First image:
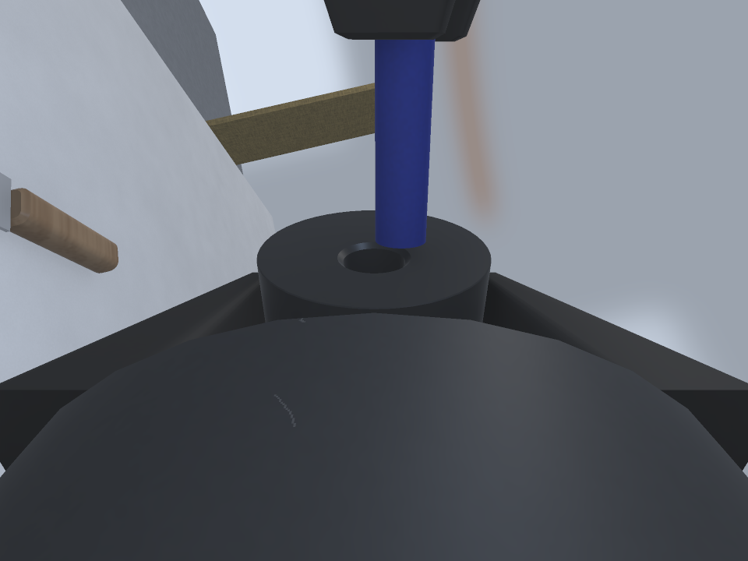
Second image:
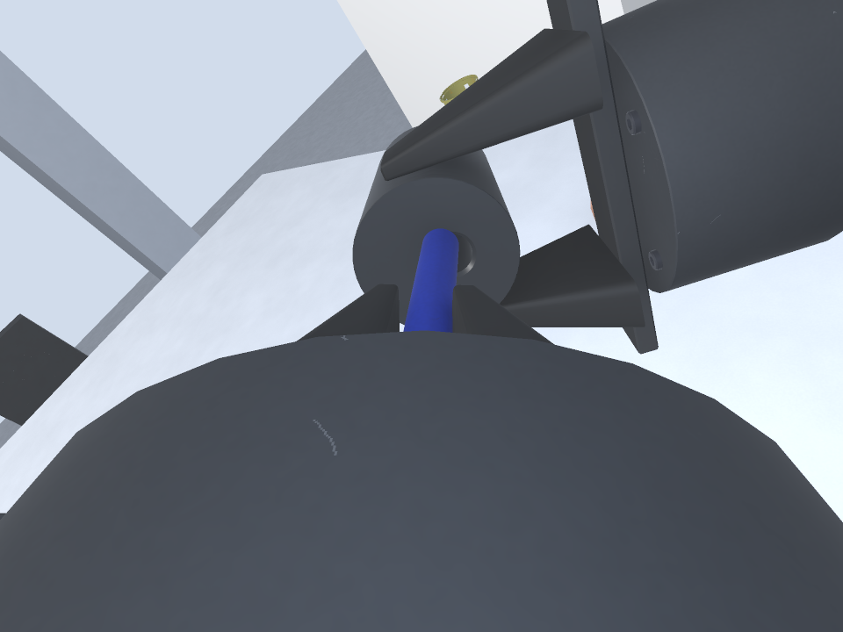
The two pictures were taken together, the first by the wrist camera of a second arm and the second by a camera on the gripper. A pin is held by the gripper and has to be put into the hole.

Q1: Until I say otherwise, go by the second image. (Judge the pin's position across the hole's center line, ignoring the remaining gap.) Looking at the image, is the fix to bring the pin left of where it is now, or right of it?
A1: The fix is to bring it right.

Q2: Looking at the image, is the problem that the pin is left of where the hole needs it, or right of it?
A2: It's left of it.

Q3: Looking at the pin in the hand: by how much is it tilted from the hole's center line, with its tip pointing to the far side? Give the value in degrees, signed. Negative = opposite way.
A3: -2

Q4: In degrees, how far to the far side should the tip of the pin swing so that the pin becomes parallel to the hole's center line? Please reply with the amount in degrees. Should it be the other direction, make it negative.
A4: 2

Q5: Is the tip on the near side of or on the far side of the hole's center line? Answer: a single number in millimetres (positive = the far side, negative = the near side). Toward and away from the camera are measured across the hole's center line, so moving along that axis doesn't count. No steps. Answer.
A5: -4.2

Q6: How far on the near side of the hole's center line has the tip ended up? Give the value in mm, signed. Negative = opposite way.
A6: 4.2

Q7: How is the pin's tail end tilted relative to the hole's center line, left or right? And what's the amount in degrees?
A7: left, 5°

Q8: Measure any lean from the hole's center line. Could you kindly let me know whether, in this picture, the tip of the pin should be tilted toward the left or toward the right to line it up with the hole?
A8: The tip should be tilted toward the left.

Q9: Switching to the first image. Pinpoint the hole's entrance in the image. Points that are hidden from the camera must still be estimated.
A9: [374, 256]

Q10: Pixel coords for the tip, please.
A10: [400, 240]

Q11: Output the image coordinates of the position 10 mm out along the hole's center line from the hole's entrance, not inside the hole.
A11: [374, 203]

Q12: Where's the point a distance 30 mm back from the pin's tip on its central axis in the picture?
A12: [404, 51]

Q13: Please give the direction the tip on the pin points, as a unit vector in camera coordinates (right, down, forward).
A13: [0.00, 0.92, 0.39]

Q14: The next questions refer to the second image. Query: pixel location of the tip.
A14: [440, 245]

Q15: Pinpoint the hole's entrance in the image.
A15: [450, 255]

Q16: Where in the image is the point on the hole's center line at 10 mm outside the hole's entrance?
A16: [452, 273]

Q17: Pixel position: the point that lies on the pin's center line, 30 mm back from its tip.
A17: [431, 312]

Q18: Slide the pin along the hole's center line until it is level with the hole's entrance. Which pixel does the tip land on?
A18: [440, 241]

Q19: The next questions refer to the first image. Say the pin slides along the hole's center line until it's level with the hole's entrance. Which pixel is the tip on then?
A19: [400, 254]

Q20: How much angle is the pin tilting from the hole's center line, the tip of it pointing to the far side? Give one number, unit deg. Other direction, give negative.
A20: -5

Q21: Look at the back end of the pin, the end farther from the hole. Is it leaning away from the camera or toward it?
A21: Away

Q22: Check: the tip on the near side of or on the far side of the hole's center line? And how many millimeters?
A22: far side, 1.2 mm

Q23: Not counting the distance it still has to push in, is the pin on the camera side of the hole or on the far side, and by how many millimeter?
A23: On the far side, 1.2 mm.
